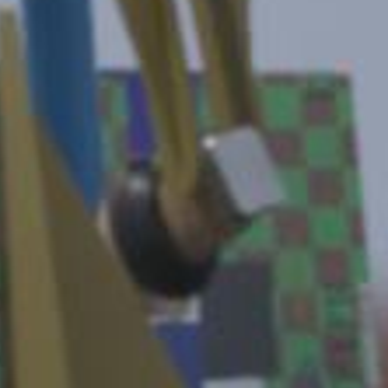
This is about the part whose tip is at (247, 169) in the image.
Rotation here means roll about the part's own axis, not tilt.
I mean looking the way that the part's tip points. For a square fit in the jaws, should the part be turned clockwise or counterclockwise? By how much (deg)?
16 degrees counterclockwise
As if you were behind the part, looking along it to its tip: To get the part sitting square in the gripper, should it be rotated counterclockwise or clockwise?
Counterclockwise
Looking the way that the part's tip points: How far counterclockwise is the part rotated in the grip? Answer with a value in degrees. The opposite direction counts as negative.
-16
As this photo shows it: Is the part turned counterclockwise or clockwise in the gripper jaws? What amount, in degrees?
16 degrees counterclockwise
